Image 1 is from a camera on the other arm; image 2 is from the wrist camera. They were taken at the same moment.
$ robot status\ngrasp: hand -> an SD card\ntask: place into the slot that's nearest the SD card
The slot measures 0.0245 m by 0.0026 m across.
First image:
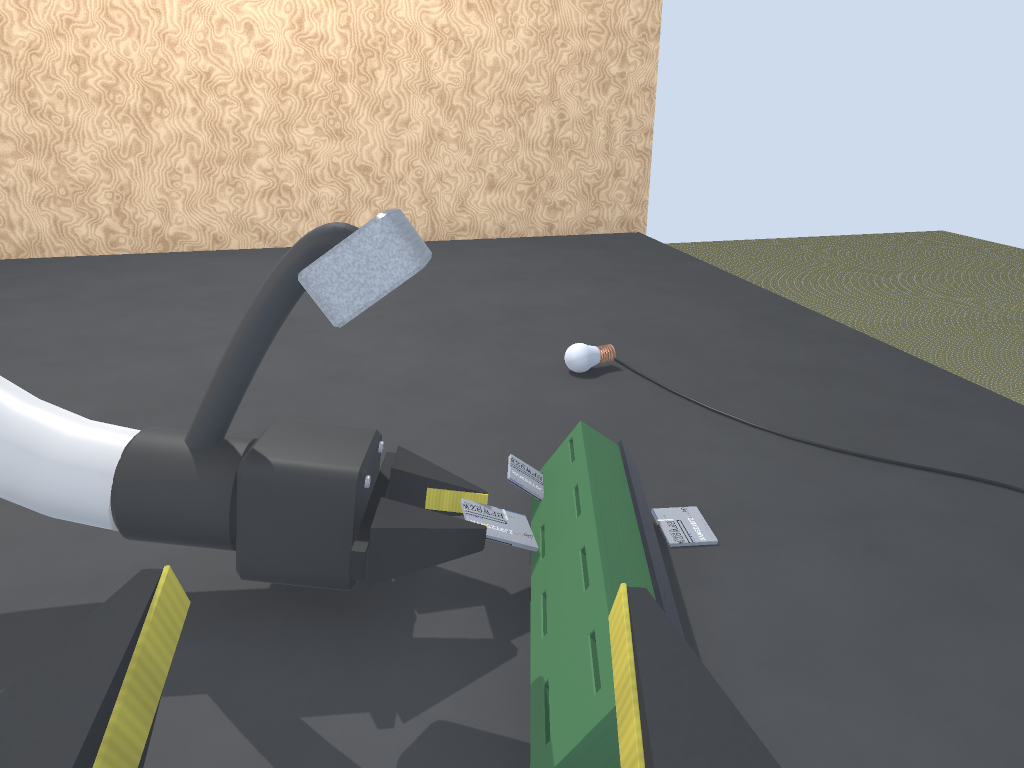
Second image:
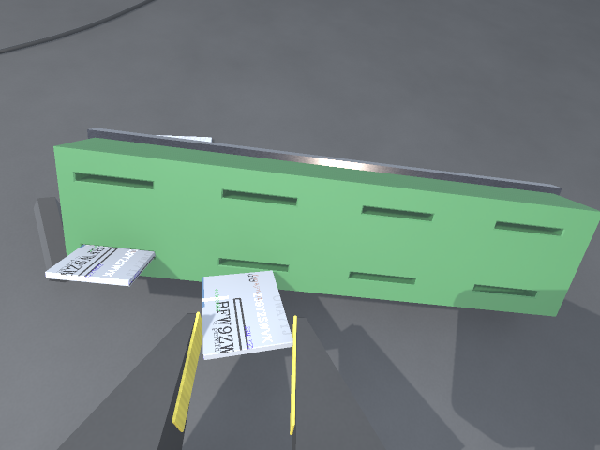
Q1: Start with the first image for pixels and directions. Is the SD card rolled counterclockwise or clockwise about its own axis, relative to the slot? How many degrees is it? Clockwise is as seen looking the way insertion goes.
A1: 4° counterclockwise
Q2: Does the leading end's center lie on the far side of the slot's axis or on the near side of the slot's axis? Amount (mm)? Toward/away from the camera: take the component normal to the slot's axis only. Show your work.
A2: The first image: leading end at (531, 533), slot at (542, 541)
The second image: leading end at (237, 275), slot at (253, 265)
Let g be the gap along the axis, d the offset away from the first image's camera, and s the offset downward in the first image
s ≈ -0.4 mm
In the first image it looks 6.0 mm out along the axis: 0.94 g + 0.33 d = 6.0
In the second image it looks -4.7 mm across the axis (right is positive): -0.82 d + 0.57 s = -4.7
Solving: g = 4.5 mm, d = 5.5 mm
Answer: 5.5 mm to the far side
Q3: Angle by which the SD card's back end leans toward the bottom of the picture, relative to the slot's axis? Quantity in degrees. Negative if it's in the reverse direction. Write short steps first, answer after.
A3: Leading end at (531, 533)
30 mm back along its center line: (469, 517)
If it were straight, that would be at (474, 498)
The difference has a component of 18.3 px toward the bottom of the picture
At about 2.38 px/mm, that's 18.3 / 2.38 = 7.7 mm
Its back end leans asin(7.7 / 30) = 15° that way, so its leading end points toward the top of the picture
Answer: 15
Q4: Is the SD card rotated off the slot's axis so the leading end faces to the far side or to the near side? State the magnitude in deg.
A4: 9° to the far side
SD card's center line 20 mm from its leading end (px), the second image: (244, 318)
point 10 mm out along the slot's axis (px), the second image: (250, 279)
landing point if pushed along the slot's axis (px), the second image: (239, 269)
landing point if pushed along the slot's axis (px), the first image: (539, 538)
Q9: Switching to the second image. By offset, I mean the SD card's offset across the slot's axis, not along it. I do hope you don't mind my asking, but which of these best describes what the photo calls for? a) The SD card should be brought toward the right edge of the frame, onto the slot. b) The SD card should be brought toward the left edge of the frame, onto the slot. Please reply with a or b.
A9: a
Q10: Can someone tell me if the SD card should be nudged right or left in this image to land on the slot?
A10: It should be nudged right.
